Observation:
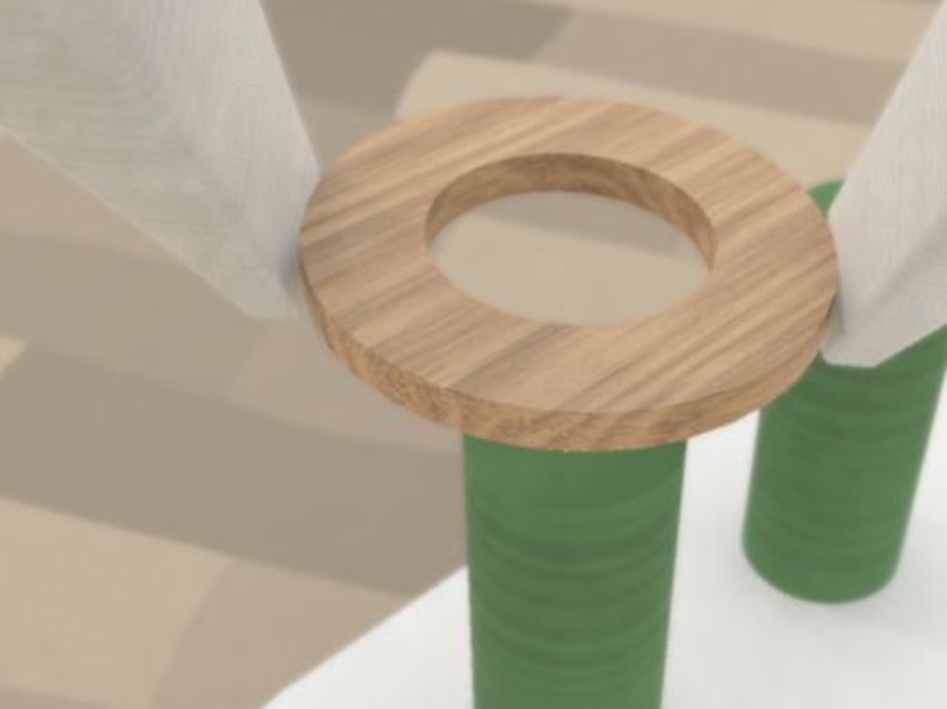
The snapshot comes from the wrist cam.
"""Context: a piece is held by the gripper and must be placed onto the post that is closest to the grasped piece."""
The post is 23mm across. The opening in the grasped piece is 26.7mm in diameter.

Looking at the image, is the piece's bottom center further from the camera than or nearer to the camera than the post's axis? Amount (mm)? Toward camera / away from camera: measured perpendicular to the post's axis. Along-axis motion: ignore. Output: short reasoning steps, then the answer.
Bottom at (568, 272), post at (575, 428)
Gap along the axis ≈ 19.4 mm
Pushed straight on, it lands at (564, 426)
Its miss has a component of 1.5 px further from the camera
Scale that way ≈ 6.65 px/mm
Offset = 1.5 / 6.65 = 0.2 mm
Answer: 0.2 mm further
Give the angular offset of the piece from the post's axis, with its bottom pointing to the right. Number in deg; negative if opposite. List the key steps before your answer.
Bottom at (568, 272)
10 mm back along its center line: (575, 181)
If it were straight, that would be at (570, 181)
The difference has a component of 5.3 px to the right
At about 11.33 px/mm, that's 5.3 / 11.33 = 0.5 mm
Its back end leans asin(0.5 / 10) = 3° that way, so its bottom points to the left
Answer: -3
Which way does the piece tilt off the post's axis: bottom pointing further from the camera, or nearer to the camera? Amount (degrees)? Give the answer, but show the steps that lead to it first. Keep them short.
Bottom at (568, 272)
10 mm back along its center line: (575, 181)
If it were straight, that would be at (570, 181)
The difference has a component of 0.2 px nearer to the camera
At about 6.22 px/mm, that's 0.2 / 6.22 = 0.0 mm
Its back end leans asin(0.0 / 10) = 0° that way
Answer: 0 degrees
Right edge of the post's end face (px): (688, 431)
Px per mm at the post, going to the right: 9.9
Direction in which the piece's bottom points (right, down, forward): [-0.07, 0.74, 0.67]
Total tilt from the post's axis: 3 degrees
